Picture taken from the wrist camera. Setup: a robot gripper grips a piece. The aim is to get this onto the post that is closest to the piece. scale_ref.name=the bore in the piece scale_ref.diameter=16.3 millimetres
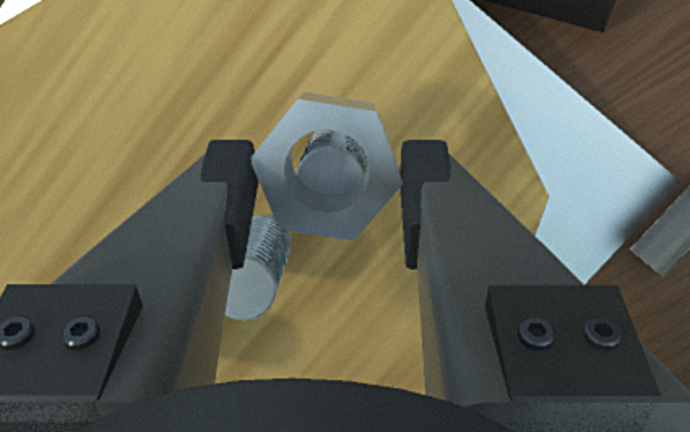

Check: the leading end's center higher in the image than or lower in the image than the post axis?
Higher
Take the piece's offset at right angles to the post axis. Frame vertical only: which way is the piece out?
Toward the top
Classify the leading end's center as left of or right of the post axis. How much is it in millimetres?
0 mm
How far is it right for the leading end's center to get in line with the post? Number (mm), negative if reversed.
0
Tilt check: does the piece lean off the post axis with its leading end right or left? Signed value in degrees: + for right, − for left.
0
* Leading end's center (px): (330, 157)
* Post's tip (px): (330, 181)
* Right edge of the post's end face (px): (363, 181)
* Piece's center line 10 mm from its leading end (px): (327, 167)
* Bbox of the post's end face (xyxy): [296, 148, 363, 214]
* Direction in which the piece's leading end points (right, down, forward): [0.01, -0.20, 0.98]
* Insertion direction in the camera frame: [0.00, -0.20, 0.98]
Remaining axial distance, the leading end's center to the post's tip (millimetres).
Unclear from nearly end-on: about 0 to 7 mm. A look from the side would help.
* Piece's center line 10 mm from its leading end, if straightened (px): (327, 167)
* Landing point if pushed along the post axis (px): (330, 155)
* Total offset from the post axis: 6 mm
